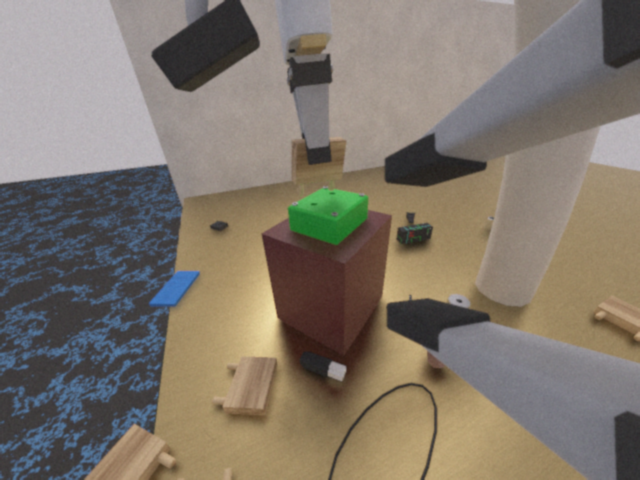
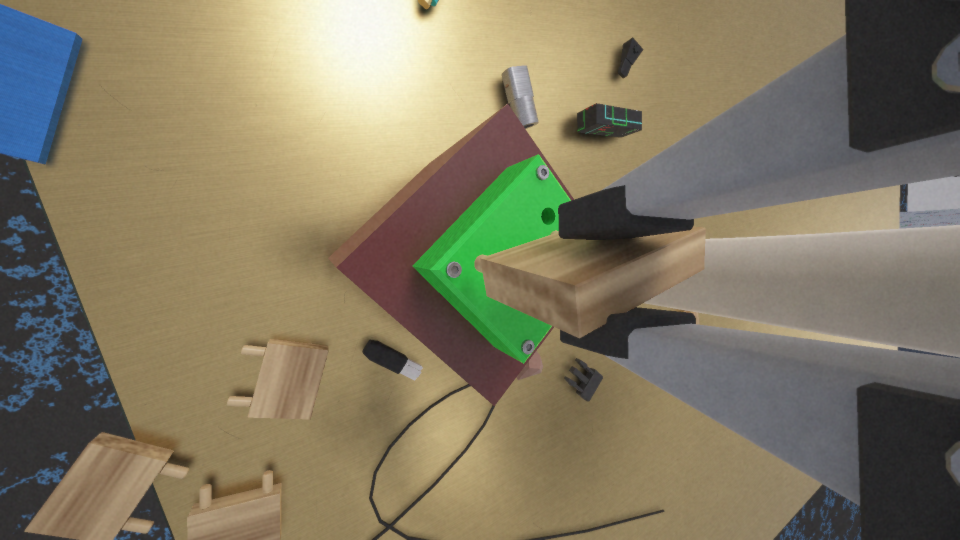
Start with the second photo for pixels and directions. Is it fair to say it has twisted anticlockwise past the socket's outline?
No
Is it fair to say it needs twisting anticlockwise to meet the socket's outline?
Yes
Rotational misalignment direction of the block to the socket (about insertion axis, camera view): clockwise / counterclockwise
clockwise
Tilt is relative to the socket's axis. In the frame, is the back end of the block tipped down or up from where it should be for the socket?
down
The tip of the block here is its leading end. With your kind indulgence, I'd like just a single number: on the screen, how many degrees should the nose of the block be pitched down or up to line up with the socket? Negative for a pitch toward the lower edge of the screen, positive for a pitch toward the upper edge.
-7°
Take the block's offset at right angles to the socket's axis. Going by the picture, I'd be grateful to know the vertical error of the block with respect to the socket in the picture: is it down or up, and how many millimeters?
Down, 2 mm
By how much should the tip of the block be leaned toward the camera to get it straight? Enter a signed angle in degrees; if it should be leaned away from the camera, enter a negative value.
-5°
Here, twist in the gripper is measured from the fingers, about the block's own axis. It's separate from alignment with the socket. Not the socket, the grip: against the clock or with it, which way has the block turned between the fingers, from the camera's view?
against
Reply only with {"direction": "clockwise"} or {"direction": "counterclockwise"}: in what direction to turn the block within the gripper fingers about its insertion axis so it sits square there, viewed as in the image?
{"direction": "clockwise"}
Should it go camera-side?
No.
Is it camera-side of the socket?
Yes.
